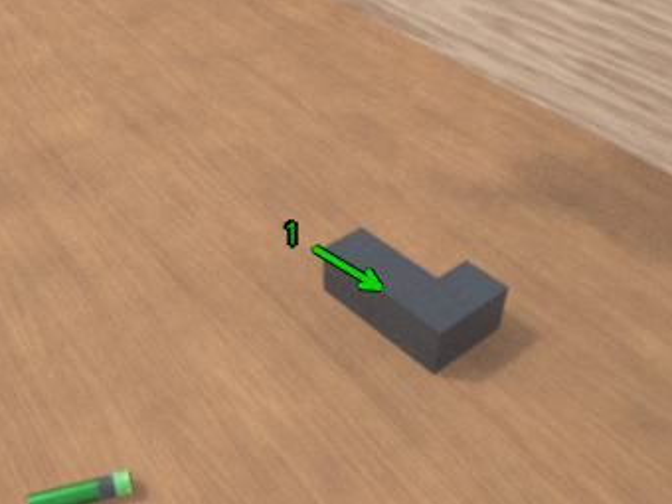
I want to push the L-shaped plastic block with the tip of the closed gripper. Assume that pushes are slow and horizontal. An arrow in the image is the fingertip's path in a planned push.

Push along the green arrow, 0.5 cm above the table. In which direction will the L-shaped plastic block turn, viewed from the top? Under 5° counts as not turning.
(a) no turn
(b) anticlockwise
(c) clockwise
a
